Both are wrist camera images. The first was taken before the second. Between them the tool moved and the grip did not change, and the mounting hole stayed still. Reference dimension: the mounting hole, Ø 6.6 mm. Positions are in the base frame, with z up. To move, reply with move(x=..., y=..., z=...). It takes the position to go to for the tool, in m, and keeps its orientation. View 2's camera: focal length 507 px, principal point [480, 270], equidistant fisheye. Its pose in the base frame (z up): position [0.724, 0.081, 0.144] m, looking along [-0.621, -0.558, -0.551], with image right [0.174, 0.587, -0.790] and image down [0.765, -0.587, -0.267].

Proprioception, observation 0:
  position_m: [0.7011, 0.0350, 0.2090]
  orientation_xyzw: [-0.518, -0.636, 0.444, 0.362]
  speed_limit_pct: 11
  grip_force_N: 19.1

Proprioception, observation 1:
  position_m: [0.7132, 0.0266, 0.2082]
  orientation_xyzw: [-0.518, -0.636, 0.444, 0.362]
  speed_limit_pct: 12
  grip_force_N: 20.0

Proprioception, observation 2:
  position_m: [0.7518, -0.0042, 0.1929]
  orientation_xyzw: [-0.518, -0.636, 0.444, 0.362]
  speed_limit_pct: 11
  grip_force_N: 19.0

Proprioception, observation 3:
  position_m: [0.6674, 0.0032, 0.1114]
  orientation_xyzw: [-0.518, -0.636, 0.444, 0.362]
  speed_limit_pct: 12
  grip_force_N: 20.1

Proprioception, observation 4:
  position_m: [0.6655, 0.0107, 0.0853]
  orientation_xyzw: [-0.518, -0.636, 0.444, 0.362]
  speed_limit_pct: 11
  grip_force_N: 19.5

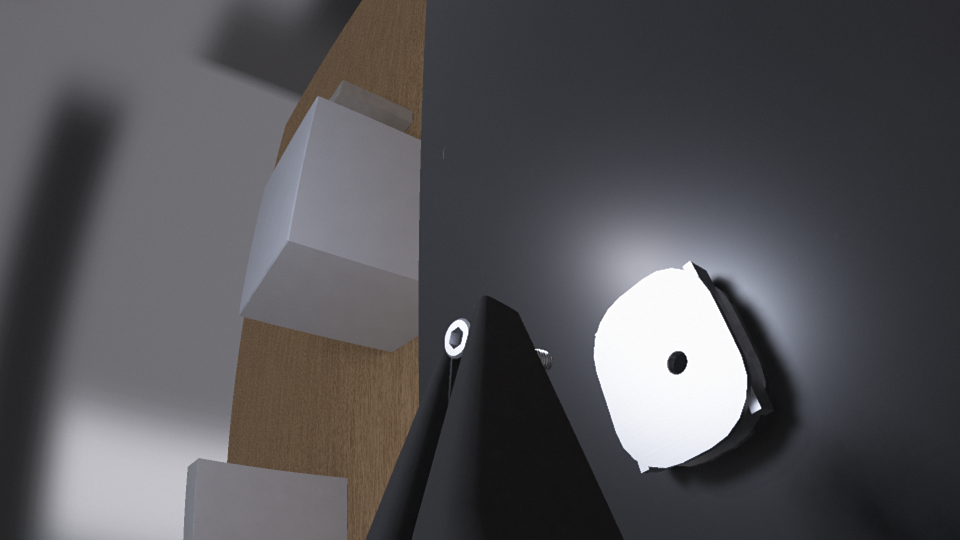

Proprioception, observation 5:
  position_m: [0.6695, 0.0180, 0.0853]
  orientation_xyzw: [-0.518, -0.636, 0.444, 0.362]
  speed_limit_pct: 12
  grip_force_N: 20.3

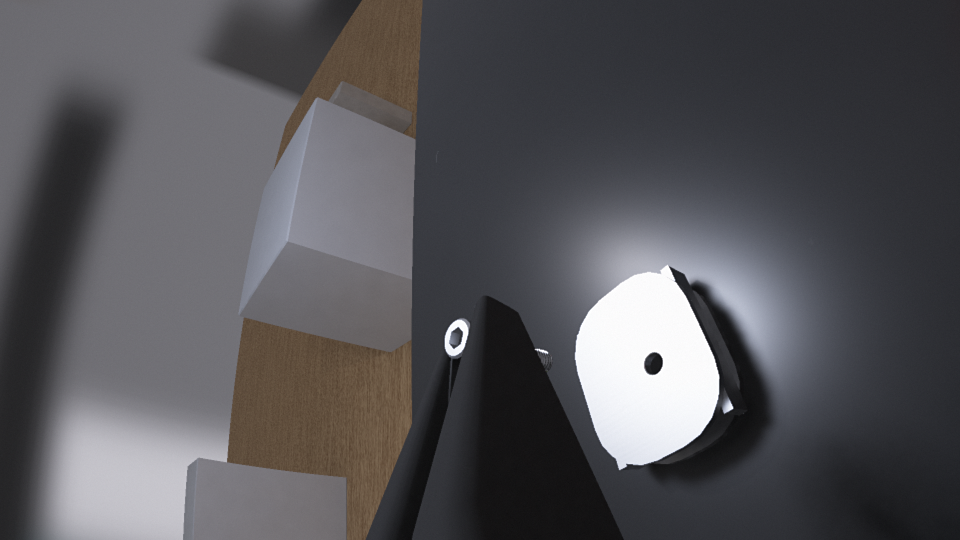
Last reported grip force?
20.3 N
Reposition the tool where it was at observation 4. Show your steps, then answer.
Now at [0.6695, 0.0180, 0.0853]
Move by [-0.0040, -0.0073, 0.0000]
x: 0.6695 - 0.0040 = 0.6655
y: 0.0180 - 0.0073 = 0.0107
z: 0.0853 + 0.0000 = 0.0853
=> move(x=0.6655, y=0.0107, z=0.0853)
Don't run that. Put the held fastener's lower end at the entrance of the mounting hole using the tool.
move(x=0.6607, y=0.0164, z=0.0350)
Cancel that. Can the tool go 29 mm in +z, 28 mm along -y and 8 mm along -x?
move(x=0.6615, y=-0.0100, z=0.1143)
